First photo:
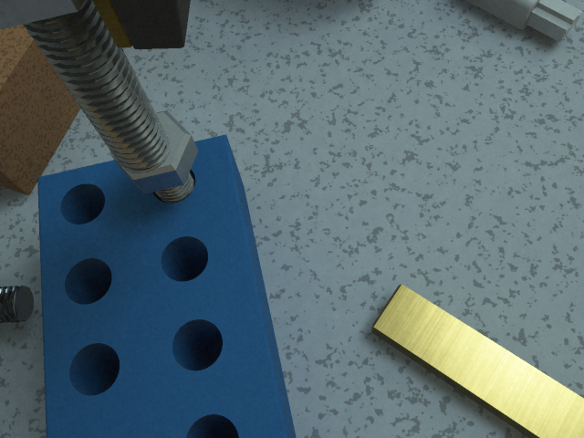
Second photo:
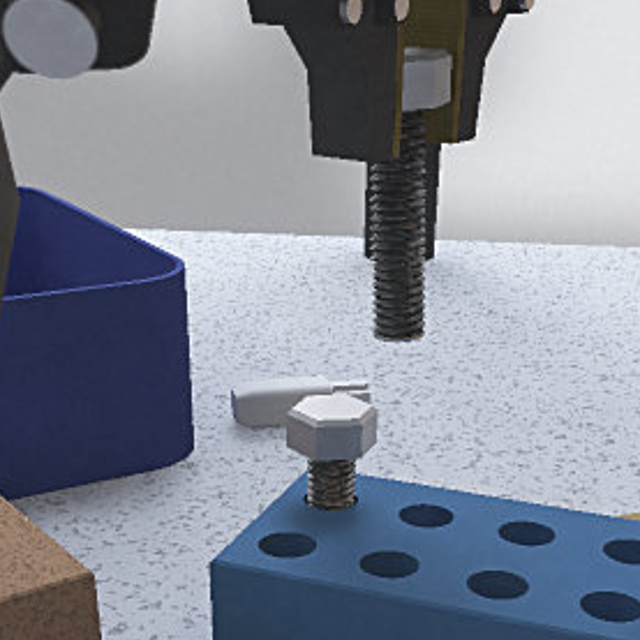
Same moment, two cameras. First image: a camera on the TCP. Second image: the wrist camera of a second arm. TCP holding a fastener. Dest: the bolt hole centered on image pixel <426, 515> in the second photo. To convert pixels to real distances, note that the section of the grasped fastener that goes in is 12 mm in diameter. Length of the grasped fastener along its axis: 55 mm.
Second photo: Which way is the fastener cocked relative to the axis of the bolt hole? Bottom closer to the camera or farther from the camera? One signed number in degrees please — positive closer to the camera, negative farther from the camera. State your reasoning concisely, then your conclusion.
If it were straight, the fastener would be seen about 74° from end-on
It's seen about 74° from end-on
Its tail end leans 74 - 74 = 0°
Answer: 0
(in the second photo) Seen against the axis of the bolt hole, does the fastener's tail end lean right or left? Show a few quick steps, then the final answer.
Bottom at (398,335)
30 mm back along its center line: (398,190)
If it were straight, that would be at (405,190)
The difference has a component of 7.7 px left
At about 4.8 px/mm, that's 7.7 / 4.8 = 1.6 mm
Its tail end leans asin(1.6 / 30) = 3° that way, so its bottom points right
Answer: Left
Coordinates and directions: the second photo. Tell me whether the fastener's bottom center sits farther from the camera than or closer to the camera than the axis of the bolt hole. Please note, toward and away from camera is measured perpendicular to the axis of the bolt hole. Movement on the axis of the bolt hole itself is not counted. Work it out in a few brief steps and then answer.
The second photo: bottom at (398,335), bolt hole at (426,515)
The first photo: bottom at (144,151), bolt hole at (184,258)
Let g be the gap along the axis, d the offset away from the second photo's camera, and s the offset to the right in the second photo
s ≈ -8.7 mm
In the second photo it looks 39.2 mm out along the axis: 0.91 g + 0.42 d + 0.01 s = 39.2
In the first photo it looks 6.9 mm across the axis (right is positive): 0.99 d - 0.16 s = 6.9
Solving: g = 40.6 mm, d = 5.6 mm
Answer: Farther
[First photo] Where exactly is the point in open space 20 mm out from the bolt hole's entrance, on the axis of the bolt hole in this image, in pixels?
(164,231)
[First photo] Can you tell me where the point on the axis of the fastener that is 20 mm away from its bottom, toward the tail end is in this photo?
(108,91)
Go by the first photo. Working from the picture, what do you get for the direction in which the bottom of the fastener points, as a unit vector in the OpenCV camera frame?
[0.09, 0.44, 0.89]
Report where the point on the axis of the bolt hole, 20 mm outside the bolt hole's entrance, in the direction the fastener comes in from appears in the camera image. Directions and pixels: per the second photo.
(431,435)
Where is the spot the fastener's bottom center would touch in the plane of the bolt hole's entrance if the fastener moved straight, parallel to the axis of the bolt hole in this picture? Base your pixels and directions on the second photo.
(390,504)
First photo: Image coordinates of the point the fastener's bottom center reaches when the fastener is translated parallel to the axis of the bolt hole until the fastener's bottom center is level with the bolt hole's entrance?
(189,224)
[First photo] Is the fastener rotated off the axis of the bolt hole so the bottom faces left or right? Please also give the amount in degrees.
1° right
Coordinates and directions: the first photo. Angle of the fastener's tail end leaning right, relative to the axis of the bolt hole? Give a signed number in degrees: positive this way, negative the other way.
-1
